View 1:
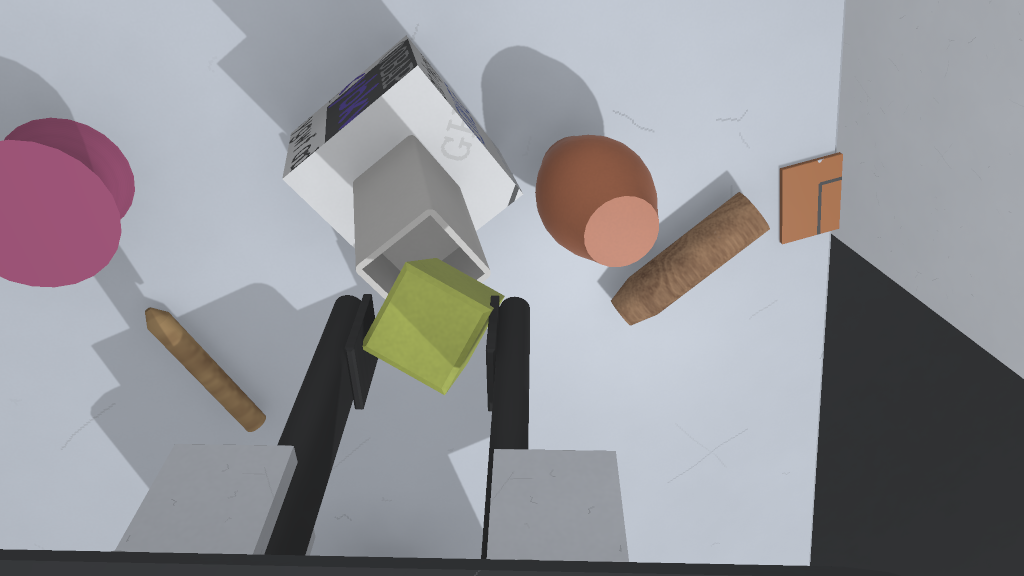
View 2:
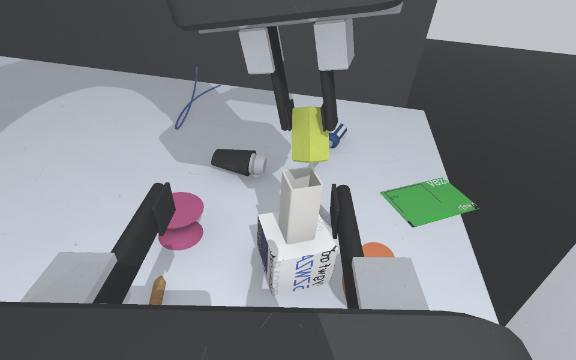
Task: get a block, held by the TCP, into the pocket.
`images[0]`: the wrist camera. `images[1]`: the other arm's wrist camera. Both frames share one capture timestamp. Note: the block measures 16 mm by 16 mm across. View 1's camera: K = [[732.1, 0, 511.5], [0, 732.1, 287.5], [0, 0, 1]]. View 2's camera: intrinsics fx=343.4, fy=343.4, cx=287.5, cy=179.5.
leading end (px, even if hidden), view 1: [452, 310]
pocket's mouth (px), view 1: [424, 271]
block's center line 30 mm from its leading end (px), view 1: [427, 327]
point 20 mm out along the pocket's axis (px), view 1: [434, 319]
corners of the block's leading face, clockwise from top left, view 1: [439, 264], [498, 297], [466, 356], [406, 323]
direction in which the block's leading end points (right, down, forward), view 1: [0.06, -0.06, 1.00]
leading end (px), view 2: [310, 161]
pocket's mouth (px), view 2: [302, 178]
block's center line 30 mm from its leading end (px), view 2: [310, 112]
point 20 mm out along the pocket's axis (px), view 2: [305, 152]
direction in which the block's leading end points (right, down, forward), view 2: [0.02, 0.99, 0.14]
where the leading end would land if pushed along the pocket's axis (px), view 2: [307, 180]
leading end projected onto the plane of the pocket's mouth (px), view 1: [443, 275]
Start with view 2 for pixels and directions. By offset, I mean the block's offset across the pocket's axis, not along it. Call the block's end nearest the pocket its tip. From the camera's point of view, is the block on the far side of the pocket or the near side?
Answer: The near side
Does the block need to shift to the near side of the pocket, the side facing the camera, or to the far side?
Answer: far
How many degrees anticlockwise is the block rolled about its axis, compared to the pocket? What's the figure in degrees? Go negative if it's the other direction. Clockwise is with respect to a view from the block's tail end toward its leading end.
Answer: 23
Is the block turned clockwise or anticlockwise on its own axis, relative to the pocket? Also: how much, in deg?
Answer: anticlockwise, 23°
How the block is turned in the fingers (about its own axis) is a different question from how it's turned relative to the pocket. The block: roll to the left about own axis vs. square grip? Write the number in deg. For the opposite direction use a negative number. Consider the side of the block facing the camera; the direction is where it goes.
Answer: 29
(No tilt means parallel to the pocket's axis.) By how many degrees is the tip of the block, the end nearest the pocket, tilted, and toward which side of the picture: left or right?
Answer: 7° to the right
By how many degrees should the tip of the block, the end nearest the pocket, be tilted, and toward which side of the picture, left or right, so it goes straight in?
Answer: 7° to the left
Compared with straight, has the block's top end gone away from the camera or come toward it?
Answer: Away
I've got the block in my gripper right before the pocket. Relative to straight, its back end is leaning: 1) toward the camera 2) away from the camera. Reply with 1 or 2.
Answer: 2
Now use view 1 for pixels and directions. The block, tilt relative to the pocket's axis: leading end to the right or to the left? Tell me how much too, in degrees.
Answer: right, 10°
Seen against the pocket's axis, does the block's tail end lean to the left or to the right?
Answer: left
